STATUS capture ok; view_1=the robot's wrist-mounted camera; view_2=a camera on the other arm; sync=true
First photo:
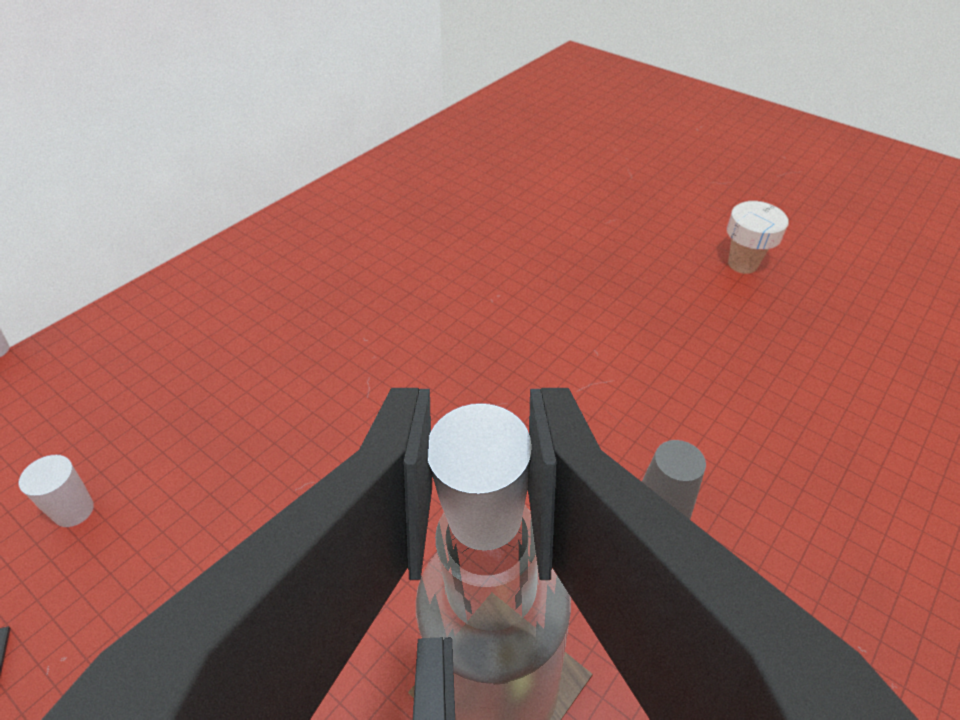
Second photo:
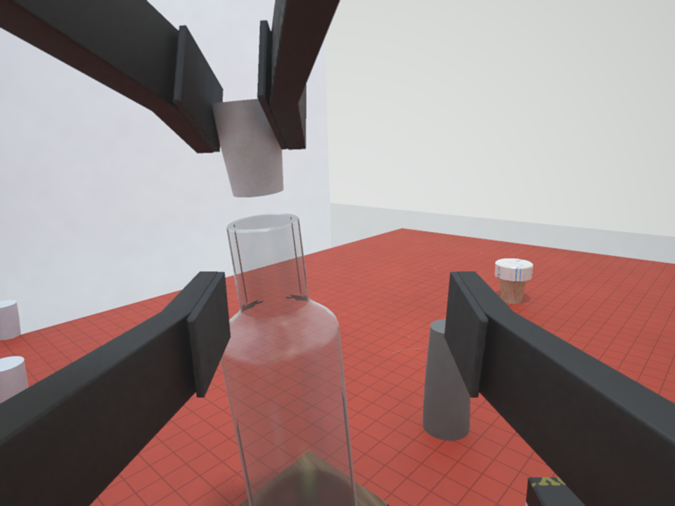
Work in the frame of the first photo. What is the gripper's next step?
It's lined up and straight, so push it straight in.
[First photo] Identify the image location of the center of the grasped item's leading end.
(485, 515)
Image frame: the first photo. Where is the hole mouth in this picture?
(486, 535)
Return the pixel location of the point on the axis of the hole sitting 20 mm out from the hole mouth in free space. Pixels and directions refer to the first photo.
(483, 494)
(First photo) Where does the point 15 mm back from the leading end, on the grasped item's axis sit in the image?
(482, 482)
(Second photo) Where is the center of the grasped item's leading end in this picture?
(258, 192)
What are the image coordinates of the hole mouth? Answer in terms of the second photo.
(262, 221)
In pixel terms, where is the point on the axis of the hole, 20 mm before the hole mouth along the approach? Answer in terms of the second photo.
(254, 161)
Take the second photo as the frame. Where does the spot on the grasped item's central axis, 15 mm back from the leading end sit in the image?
(251, 146)
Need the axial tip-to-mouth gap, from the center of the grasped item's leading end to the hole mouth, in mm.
10.0
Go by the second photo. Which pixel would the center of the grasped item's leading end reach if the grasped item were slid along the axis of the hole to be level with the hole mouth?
(262, 221)
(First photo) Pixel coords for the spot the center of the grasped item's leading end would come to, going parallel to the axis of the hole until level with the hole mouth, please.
(486, 535)
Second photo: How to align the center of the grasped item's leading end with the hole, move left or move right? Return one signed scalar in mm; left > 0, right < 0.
0.0
